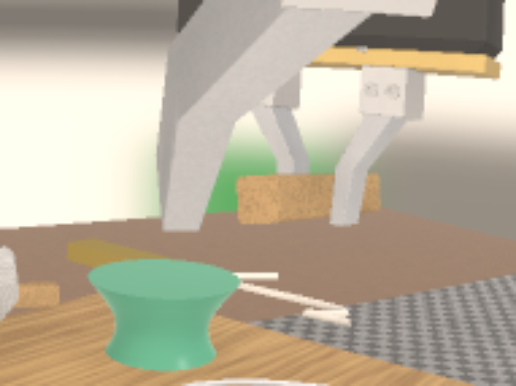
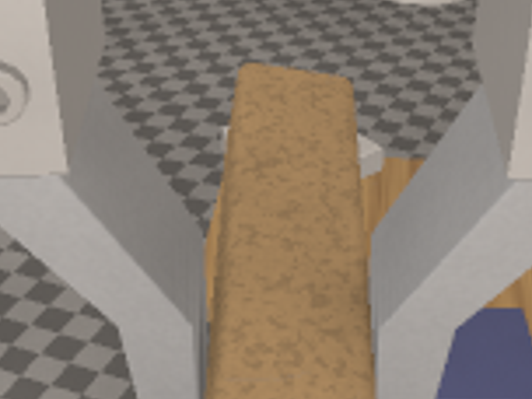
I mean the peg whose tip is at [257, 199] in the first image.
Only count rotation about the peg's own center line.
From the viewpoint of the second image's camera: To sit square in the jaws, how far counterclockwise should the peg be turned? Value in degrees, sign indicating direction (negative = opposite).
10

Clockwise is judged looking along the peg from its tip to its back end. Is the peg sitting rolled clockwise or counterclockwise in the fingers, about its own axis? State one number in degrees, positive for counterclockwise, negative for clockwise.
10

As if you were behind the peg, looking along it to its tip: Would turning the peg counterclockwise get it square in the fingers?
Yes

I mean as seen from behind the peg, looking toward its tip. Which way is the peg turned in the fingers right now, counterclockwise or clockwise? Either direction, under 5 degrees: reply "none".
Clockwise
